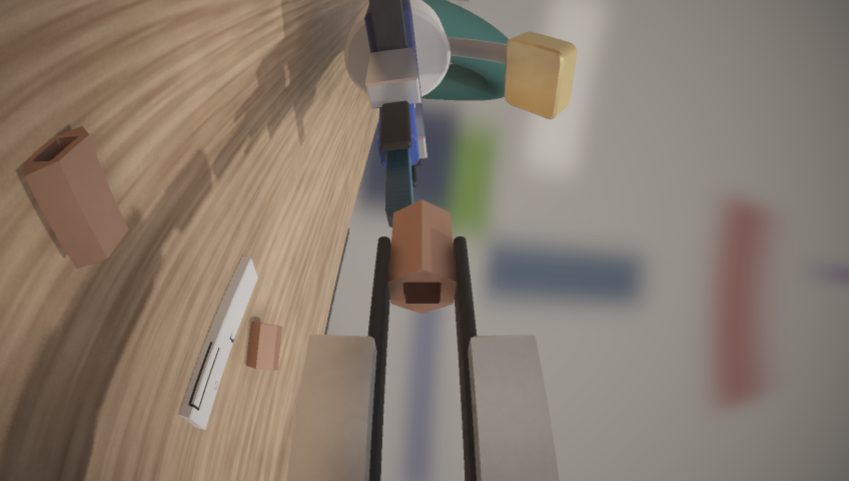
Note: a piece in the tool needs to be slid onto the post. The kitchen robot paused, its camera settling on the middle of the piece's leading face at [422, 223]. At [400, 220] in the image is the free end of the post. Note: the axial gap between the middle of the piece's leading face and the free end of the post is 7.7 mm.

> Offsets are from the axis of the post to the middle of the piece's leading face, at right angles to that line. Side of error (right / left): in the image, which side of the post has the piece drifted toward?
Right
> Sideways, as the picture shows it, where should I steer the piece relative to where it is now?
Further left
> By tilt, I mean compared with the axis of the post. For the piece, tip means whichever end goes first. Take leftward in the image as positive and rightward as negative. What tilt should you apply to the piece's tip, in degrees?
3°
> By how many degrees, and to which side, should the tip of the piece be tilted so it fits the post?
3° to the left
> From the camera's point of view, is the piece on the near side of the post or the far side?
The near side.
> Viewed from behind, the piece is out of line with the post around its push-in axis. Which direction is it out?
Clockwise
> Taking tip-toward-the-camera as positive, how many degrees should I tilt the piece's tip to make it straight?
5 degrees
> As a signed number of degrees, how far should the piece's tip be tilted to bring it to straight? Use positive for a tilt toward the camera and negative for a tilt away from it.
+5°
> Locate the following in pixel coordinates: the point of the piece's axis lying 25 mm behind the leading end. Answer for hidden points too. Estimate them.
[422, 286]
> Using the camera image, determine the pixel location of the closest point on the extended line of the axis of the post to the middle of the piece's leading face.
[401, 237]
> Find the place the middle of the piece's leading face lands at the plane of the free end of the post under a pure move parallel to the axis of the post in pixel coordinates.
[420, 207]
